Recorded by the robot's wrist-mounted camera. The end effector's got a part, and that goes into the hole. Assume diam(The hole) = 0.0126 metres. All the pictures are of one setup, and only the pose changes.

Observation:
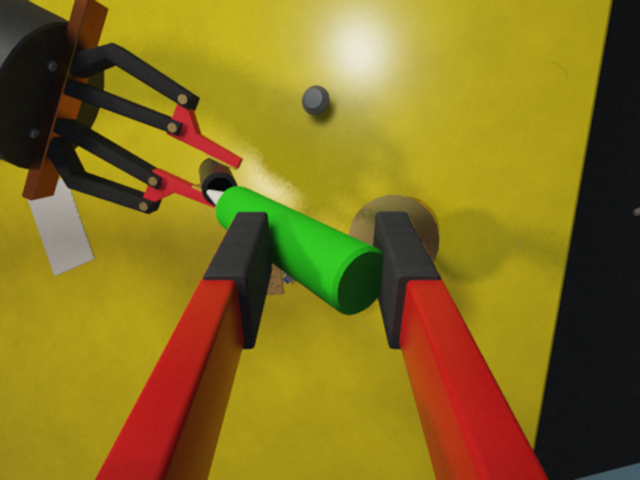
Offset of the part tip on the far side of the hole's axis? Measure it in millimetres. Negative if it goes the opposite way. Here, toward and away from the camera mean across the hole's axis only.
-0.8
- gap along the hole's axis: 2.8 mm

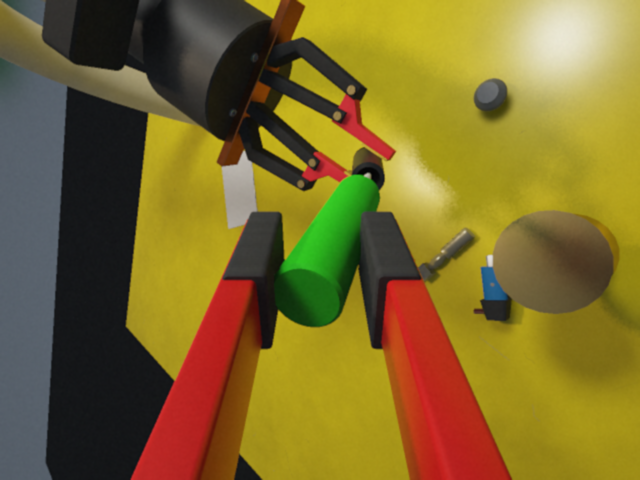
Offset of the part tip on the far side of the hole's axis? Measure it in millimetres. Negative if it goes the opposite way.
-2.2
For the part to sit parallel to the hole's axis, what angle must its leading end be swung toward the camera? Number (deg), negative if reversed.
1
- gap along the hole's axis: 1.5 mm

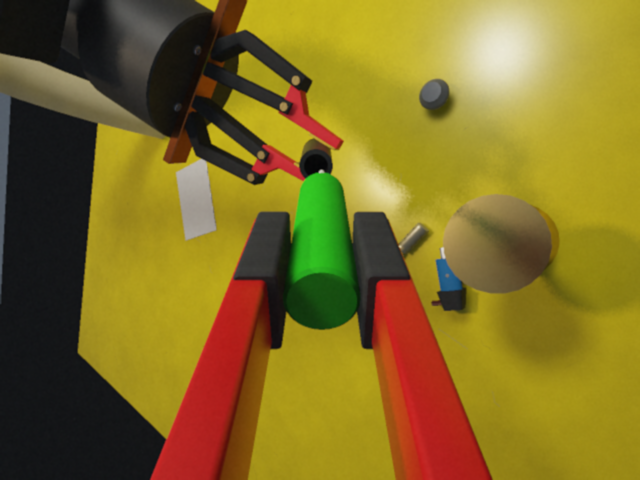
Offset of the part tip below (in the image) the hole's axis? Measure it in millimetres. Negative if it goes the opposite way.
2.6
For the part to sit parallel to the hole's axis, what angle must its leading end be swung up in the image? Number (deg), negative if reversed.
-3
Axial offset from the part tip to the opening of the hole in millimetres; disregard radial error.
Hard to tell when looking along the axis: about 0 to 6 mm. A look from the side would help.

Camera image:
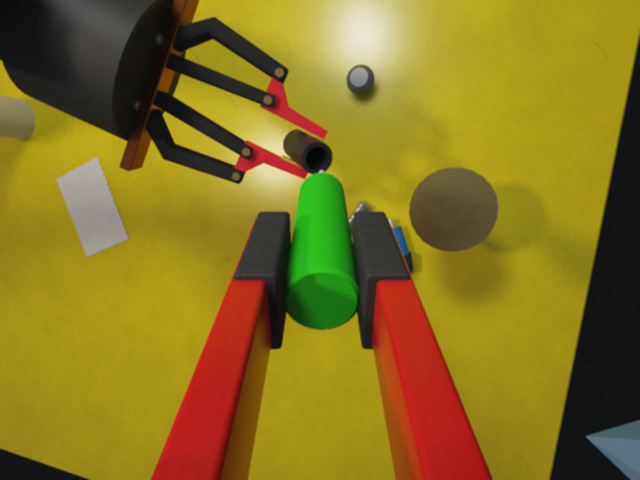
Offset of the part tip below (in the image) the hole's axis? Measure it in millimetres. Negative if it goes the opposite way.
5.1
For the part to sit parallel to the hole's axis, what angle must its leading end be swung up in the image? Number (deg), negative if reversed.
0
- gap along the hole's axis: 7.7 mm
